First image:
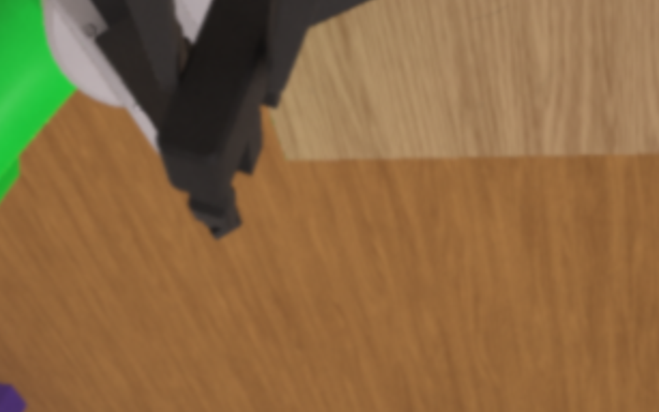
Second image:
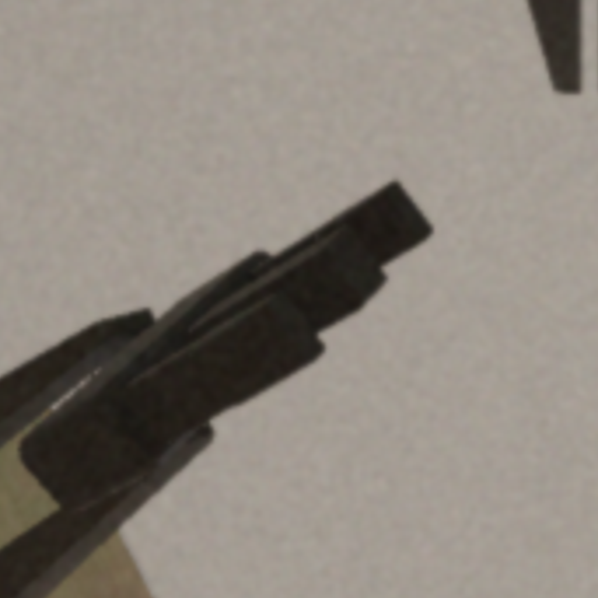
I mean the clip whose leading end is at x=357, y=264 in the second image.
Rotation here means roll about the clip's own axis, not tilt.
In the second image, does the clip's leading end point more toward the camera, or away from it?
toward
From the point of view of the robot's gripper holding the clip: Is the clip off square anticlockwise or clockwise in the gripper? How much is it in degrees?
clockwise, 20°
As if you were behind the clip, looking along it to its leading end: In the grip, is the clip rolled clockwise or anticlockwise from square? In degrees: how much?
clockwise, 20°
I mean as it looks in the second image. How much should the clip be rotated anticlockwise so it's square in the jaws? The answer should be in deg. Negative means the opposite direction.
-20
